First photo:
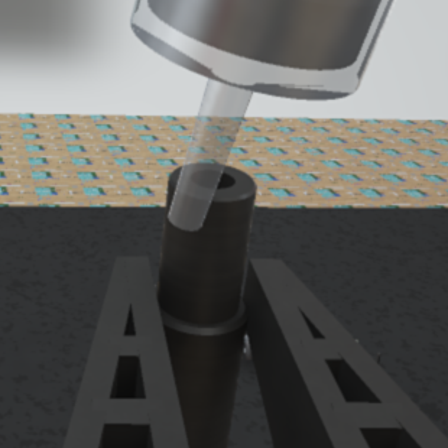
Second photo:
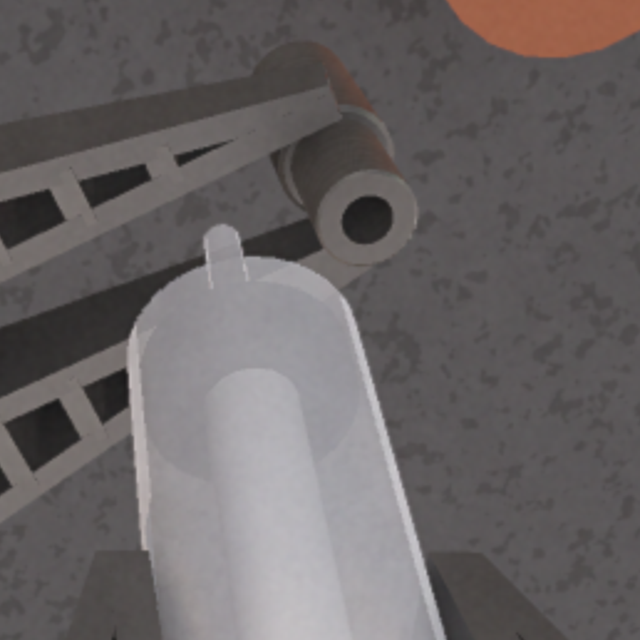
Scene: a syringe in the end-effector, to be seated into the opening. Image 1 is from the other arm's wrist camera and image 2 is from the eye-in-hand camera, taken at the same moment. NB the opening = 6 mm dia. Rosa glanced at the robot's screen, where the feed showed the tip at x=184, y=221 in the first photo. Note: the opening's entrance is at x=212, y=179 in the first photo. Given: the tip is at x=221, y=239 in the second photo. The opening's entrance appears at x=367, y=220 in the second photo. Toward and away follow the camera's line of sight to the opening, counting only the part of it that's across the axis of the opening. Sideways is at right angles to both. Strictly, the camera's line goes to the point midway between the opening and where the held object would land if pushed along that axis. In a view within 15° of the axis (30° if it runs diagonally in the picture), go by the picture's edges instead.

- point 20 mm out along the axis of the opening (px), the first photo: x=231, y=31
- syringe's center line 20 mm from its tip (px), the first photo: x=239, y=59
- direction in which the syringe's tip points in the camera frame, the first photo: [-0.20, 0.84, 0.50]
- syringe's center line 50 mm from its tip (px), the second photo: x=278, y=556
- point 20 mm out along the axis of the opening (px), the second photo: x=406, y=292
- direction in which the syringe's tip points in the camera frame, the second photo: [-0.02, -0.68, 0.73]
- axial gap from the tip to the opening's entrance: 1.9 mm
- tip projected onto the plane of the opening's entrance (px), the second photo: x=219, y=232
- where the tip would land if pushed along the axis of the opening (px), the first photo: x=183, y=235
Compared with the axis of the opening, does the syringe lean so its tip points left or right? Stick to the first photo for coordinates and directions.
left
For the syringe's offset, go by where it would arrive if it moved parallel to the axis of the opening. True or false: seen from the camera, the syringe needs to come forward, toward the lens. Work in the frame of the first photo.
False
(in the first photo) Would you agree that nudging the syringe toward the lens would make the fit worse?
Yes
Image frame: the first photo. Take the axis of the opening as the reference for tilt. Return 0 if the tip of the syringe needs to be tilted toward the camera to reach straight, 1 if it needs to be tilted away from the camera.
0
